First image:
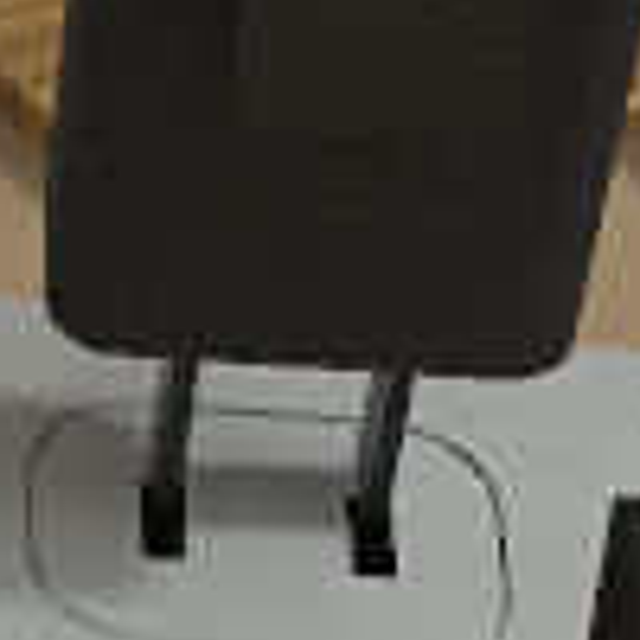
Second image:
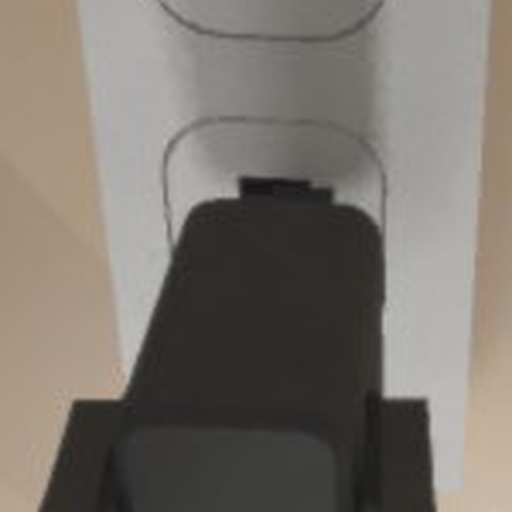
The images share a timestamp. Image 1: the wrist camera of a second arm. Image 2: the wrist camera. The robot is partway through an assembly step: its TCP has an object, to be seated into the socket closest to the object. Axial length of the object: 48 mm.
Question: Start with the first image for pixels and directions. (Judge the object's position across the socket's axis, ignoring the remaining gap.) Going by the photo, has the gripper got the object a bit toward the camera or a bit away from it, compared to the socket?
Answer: A bit away from the camera, 3.3 mm.
